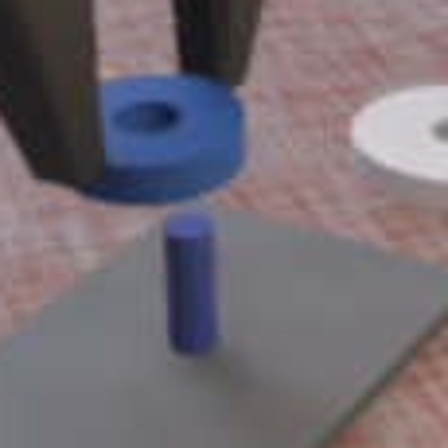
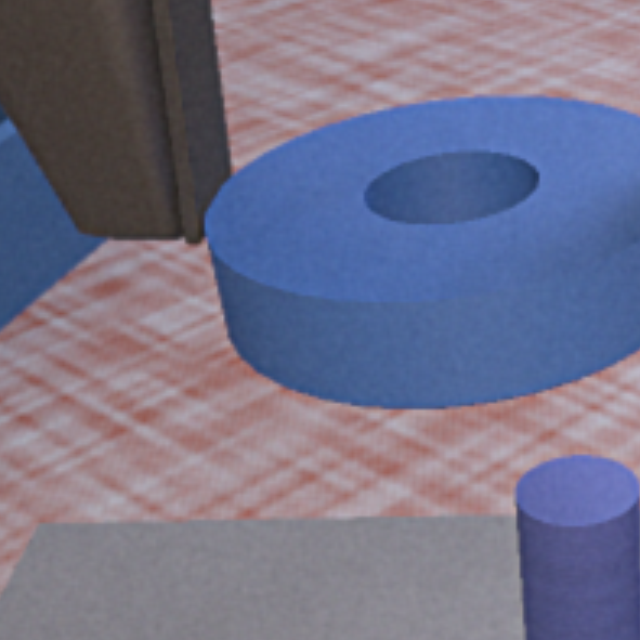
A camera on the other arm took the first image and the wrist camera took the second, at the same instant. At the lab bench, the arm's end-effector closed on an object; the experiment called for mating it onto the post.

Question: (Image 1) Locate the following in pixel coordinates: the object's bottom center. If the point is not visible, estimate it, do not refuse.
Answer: [150, 158]

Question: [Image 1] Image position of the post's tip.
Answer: [188, 225]

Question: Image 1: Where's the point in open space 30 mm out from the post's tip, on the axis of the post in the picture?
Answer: [181, 20]

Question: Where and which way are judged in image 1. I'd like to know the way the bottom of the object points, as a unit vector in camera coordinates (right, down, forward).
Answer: [0.04, 0.80, 0.60]

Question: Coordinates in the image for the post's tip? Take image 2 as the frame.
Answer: [577, 489]

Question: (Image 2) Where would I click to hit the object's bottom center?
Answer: [466, 287]

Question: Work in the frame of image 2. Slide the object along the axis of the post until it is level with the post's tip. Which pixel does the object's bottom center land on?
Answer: [481, 472]

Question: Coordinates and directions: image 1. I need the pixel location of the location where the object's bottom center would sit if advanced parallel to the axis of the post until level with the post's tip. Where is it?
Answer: [154, 239]

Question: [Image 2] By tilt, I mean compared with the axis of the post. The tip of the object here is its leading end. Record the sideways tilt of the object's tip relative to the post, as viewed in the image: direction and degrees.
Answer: Right, 3°

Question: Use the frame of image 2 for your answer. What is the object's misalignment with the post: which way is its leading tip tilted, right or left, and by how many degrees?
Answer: Right, 3 degrees

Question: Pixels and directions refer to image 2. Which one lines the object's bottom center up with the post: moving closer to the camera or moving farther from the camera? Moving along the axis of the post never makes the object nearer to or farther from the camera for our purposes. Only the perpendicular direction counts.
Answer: Closer

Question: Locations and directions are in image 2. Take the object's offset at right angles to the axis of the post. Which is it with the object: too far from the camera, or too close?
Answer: Too far from the camera, 2.5 mm.

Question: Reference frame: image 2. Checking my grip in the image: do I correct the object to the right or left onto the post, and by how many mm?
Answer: Right, 5.5 mm

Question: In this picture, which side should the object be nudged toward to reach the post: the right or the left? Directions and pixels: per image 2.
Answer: It should be nudged toward the right.
